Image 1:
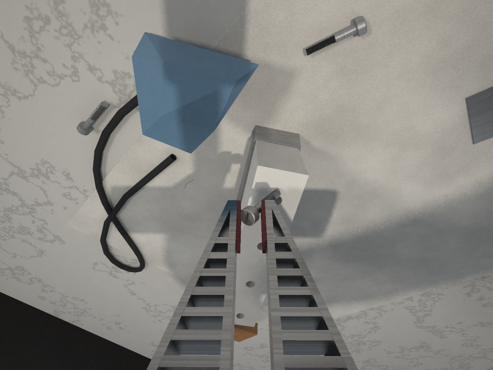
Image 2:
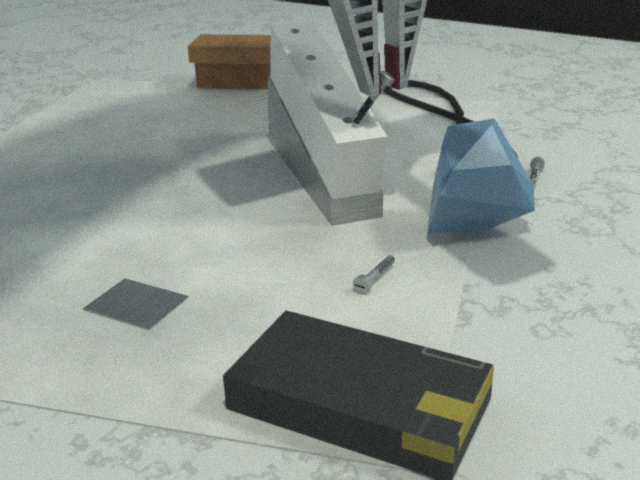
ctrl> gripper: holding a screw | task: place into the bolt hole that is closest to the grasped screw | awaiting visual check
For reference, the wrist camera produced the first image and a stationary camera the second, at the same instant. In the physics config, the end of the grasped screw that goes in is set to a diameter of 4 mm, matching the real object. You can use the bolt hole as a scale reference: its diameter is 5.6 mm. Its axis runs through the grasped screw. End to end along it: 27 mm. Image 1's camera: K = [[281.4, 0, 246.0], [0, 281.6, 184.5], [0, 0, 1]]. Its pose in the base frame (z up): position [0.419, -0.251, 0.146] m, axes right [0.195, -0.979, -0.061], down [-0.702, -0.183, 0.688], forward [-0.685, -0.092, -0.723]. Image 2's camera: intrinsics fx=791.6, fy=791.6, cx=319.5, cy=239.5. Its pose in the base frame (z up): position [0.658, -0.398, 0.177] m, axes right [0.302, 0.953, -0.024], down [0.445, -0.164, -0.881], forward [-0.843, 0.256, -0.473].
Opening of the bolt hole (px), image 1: (276, 200)
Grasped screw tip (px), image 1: (277, 192)
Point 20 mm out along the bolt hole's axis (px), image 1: (280, 225)
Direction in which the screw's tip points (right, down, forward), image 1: [0.54, -0.35, 0.76]
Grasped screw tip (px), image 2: (355, 122)
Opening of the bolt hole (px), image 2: (348, 120)
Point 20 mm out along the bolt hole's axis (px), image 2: (351, 83)
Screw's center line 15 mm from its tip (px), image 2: (373, 96)
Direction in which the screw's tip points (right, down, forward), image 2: [-0.54, 0.74, 0.40]
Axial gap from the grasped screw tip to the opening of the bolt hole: 2 mm
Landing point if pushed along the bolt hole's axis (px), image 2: (354, 126)
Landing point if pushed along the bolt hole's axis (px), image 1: (277, 190)
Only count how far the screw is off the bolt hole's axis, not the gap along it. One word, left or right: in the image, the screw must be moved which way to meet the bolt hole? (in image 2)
left
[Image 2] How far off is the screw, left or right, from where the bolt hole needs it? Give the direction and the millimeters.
3 mm right
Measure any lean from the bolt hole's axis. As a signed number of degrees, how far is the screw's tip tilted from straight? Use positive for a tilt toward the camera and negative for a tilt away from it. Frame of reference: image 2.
+16°
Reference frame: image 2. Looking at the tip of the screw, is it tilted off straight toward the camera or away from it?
Toward
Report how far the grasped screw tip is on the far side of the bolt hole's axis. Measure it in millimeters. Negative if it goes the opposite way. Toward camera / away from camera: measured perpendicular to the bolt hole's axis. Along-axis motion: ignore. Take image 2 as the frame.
-5
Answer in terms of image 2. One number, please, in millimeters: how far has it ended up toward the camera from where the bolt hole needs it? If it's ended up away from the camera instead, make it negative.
+5 mm
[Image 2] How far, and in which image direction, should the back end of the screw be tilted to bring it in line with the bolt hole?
29° to the left
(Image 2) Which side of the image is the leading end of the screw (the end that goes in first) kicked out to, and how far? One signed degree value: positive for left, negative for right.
29°
